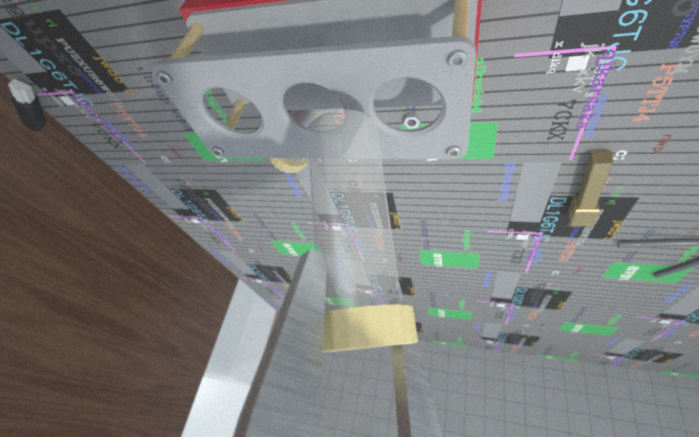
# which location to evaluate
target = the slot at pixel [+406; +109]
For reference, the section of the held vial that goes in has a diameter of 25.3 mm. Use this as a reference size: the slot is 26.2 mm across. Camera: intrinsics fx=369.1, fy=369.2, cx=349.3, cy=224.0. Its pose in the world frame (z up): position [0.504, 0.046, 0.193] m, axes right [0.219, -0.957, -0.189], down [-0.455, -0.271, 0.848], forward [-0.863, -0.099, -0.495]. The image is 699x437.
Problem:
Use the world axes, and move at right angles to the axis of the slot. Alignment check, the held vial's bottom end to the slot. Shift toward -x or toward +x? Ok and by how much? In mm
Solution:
5 mm +x
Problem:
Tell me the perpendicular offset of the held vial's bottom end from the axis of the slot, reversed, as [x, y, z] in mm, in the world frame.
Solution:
[4.8, -21.6, 0.0]
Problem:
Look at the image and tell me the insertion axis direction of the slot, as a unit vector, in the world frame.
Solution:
[0.00, 0.00, -1.00]
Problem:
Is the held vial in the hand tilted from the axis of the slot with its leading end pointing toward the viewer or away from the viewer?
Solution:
Toward
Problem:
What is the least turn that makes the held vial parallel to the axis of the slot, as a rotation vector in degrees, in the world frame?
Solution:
[-18, 7, 0]
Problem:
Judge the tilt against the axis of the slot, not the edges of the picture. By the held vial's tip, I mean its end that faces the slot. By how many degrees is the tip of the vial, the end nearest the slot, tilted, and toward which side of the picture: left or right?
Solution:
17° to the left
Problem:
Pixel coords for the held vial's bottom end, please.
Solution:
(341,129)
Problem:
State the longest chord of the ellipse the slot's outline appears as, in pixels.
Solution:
69
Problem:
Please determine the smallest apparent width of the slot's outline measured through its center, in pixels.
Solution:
54
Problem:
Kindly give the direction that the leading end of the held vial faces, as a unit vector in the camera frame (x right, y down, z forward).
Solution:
[-0.10, -0.94, 0.33]
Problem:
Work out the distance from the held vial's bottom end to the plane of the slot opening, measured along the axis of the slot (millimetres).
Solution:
15
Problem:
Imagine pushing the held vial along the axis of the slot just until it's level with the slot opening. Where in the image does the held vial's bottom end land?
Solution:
(349,101)
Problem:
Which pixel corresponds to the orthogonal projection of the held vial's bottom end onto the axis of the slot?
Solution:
(401,138)
